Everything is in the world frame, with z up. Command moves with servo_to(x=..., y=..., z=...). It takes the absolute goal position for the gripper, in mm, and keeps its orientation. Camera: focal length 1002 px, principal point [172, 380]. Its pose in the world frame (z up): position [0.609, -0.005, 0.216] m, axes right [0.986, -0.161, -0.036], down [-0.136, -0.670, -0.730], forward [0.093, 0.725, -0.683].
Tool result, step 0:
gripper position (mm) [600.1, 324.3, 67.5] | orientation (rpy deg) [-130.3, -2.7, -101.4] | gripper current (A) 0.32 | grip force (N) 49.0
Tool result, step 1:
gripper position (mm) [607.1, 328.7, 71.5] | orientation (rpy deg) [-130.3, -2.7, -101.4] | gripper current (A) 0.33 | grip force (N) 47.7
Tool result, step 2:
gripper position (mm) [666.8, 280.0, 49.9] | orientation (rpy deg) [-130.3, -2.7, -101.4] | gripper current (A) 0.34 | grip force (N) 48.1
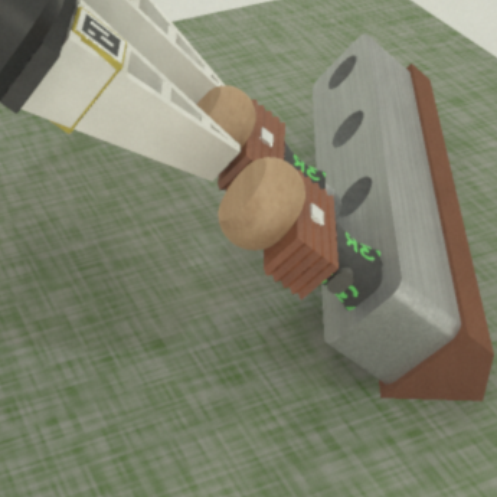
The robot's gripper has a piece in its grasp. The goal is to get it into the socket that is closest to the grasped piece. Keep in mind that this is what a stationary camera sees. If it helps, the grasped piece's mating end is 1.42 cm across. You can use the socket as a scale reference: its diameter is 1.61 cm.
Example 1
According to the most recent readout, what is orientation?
[-130.3, -2.7, -101.4]
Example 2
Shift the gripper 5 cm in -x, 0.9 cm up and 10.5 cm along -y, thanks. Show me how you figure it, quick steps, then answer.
Now at [666.8, 280.0, 49.9]
Move by [-50.0, -105.0, 9.0]
x: 666.8 - 50.0 = 616.8
y: 280.0 - 105.0 = 175.0
z: 49.9 + 9.0 = 58.9
Answer: servo_to(x=616.8, y=175.0, z=58.9)
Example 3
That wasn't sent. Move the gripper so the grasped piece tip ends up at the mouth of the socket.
servo_to(x=673.3, y=276.5, z=58.1)
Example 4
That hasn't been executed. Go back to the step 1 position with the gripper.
servo_to(x=607.1, y=328.7, z=71.5)
